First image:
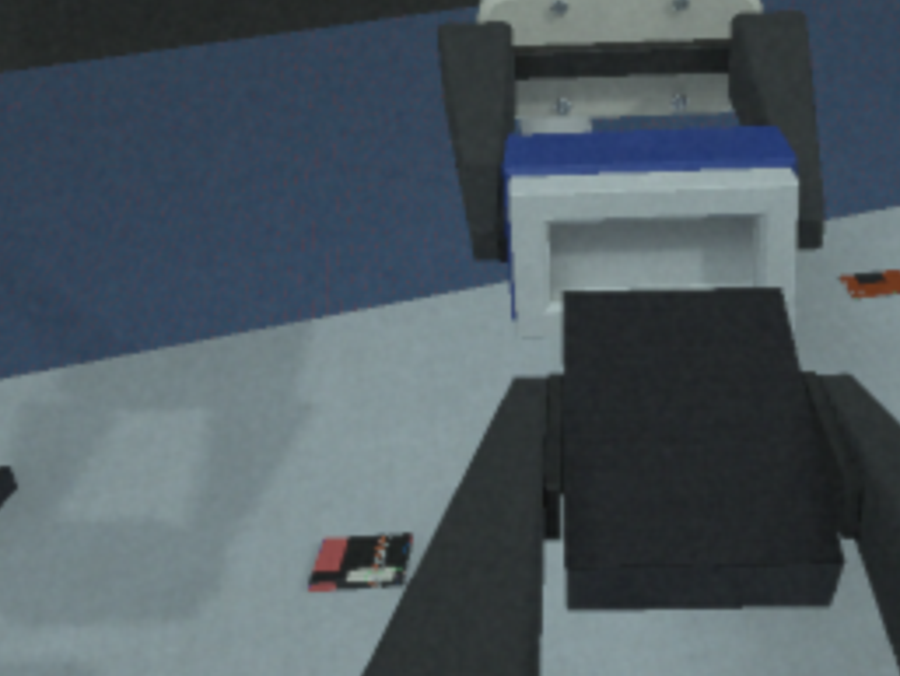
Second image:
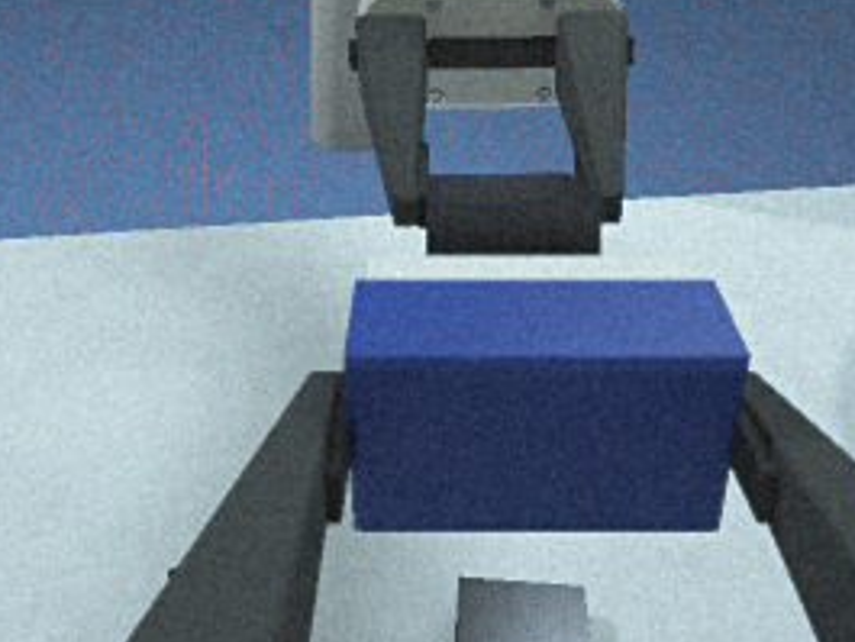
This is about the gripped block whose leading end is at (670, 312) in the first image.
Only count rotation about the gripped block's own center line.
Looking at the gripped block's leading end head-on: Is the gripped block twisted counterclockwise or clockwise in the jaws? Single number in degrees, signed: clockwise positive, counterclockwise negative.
0

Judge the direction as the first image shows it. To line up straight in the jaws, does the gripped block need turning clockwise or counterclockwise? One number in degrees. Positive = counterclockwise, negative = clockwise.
0
